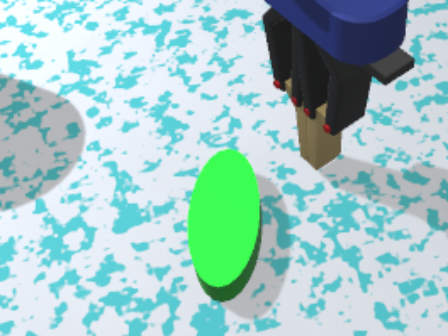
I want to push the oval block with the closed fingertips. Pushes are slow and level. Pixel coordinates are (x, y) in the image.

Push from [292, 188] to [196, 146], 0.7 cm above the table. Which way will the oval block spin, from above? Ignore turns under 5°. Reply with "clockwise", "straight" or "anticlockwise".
anticlockwise
